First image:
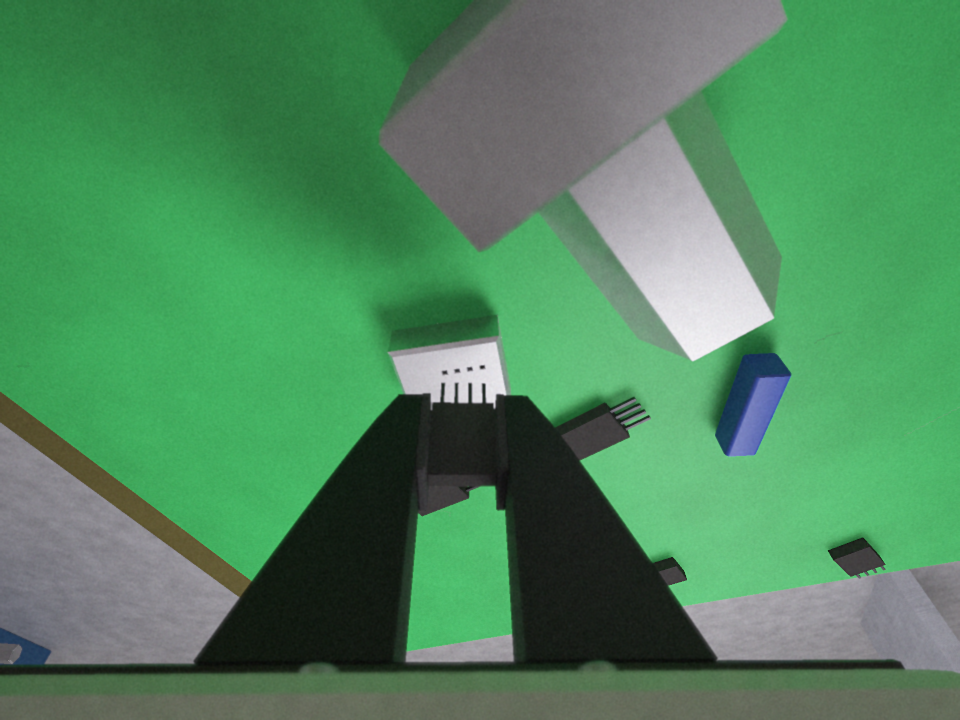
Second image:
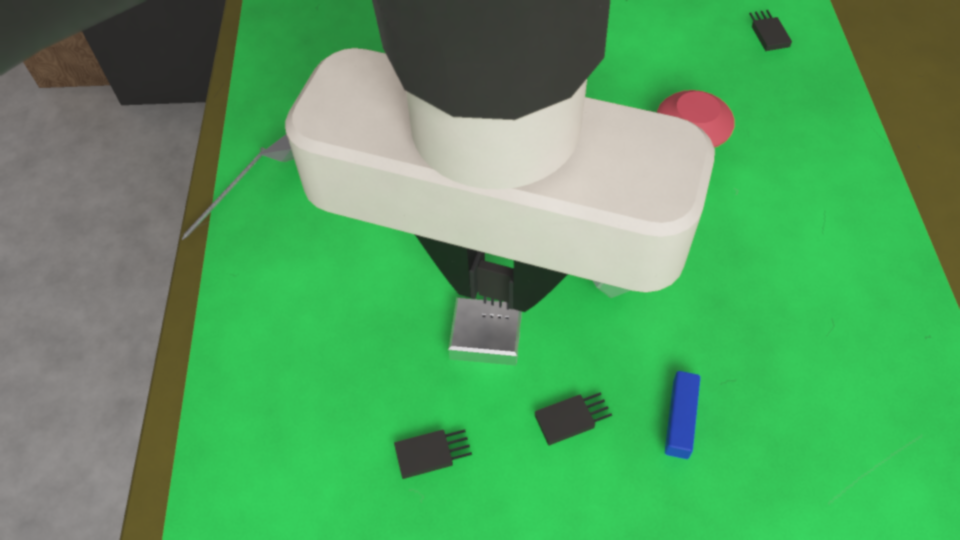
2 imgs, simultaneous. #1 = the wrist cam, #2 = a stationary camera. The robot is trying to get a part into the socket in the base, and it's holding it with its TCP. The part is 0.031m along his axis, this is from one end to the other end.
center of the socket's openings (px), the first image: (463, 370)
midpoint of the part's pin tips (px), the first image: (463, 384)
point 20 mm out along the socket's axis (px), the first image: (462, 424)
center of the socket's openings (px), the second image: (495, 316)
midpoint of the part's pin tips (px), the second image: (496, 305)
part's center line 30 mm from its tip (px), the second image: (496, 268)
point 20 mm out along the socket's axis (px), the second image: (495, 293)
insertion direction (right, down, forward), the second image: [0.02, 0.55, 0.84]
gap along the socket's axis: 7.2 mm
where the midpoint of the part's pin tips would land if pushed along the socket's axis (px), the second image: (496, 313)
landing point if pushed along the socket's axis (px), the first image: (463, 366)

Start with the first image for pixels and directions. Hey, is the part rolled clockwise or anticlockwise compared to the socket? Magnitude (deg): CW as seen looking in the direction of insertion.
clockwise, 12°

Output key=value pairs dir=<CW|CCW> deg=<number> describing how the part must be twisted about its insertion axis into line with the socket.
dir=CCW deg=12

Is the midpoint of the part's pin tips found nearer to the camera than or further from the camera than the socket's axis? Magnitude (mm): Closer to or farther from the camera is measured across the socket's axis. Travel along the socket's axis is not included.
nearer, 1.5 mm

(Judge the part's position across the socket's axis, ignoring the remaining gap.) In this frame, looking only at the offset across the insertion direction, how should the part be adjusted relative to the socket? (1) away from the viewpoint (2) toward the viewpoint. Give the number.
1
